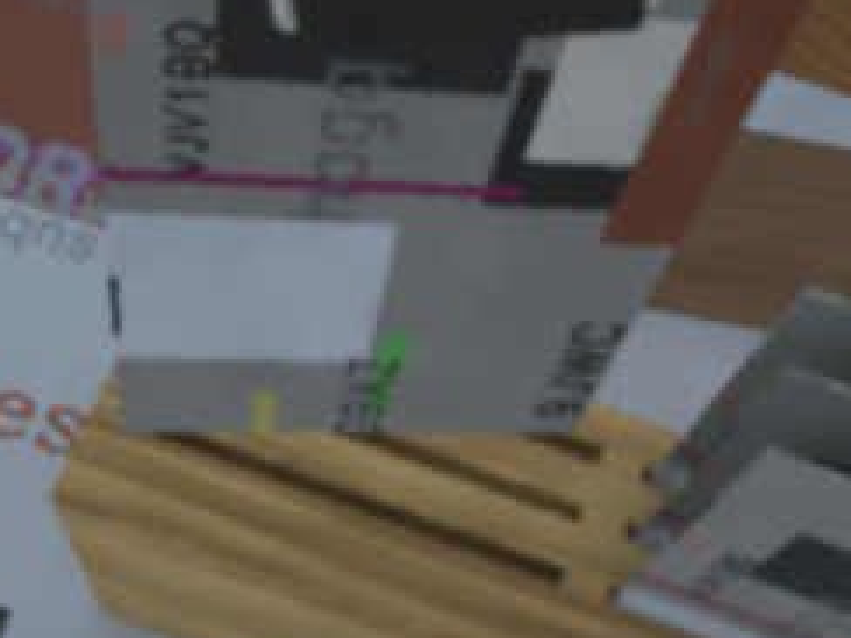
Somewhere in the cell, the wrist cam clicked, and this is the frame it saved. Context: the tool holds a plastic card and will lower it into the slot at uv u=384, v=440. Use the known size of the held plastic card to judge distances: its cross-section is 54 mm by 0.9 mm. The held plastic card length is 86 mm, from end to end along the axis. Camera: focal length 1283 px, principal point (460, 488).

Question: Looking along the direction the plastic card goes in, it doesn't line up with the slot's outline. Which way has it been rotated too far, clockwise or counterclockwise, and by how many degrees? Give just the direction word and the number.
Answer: counterclockwise 23
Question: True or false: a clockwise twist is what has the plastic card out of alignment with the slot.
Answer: False
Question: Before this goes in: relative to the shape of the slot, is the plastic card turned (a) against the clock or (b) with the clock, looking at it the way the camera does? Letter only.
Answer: a
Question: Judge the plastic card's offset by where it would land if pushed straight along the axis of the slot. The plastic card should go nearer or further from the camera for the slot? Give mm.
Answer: Further, 5 mm.
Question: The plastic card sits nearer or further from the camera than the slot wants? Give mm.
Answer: Nearer, 5 mm.
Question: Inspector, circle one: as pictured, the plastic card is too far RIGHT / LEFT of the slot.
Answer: Left
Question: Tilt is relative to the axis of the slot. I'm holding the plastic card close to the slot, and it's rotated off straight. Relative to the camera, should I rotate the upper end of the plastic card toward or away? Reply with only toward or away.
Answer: toward
